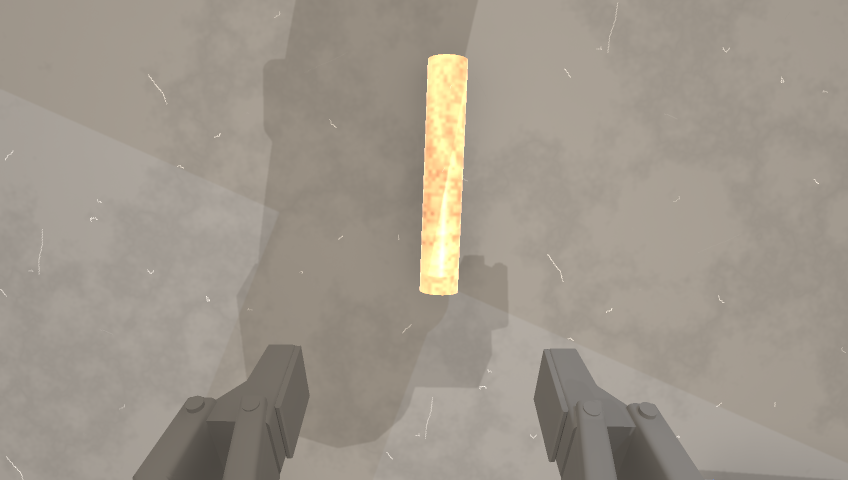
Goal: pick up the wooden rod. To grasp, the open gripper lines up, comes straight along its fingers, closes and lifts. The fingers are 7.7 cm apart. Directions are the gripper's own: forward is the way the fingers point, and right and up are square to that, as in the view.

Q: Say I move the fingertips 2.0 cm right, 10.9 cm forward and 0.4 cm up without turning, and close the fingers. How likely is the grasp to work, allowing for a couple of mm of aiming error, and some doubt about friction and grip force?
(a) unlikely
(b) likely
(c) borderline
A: b

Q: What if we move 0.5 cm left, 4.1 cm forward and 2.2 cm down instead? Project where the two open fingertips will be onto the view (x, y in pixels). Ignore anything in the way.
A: [322, 334] and [499, 336]

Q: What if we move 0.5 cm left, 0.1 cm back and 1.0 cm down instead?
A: [295, 393] and [520, 396]

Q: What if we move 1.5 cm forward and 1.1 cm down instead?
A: [319, 360] and [525, 363]

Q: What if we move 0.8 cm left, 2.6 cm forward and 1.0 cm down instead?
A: [305, 338] and [500, 341]
